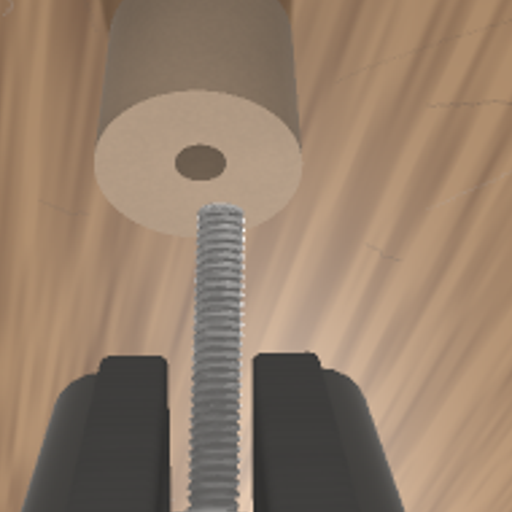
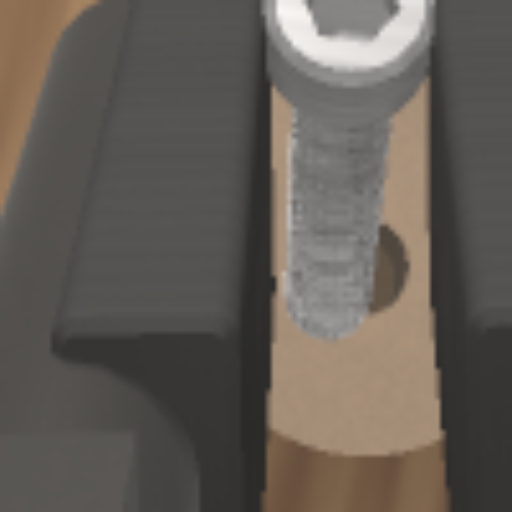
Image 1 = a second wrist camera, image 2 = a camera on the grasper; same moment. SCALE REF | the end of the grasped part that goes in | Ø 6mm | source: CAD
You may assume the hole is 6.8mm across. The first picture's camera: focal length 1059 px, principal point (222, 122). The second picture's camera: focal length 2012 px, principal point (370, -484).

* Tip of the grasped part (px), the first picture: (221, 211)
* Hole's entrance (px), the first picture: (200, 163)
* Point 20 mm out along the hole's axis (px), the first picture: (198, 282)
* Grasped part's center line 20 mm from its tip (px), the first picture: (216, 373)
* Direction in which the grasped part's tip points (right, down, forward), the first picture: [0.02, -0.89, 0.46]
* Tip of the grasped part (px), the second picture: (327, 298)
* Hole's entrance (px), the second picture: (362, 266)
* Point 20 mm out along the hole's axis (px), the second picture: (370, 253)
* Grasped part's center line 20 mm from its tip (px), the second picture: (337, 170)
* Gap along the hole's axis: 11 mm
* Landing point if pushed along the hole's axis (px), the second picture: (326, 303)
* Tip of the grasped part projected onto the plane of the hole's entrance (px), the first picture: (221, 149)
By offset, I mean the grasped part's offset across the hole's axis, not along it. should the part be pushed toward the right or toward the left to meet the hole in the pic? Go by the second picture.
toward the right
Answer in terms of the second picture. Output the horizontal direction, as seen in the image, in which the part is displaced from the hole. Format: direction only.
left
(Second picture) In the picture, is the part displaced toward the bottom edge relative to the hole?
Yes
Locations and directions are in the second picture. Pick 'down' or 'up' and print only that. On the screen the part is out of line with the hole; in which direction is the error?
down
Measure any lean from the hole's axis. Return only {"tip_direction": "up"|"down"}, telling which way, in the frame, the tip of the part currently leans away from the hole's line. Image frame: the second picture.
{"tip_direction": "down"}
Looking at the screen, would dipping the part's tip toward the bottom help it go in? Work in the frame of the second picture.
No
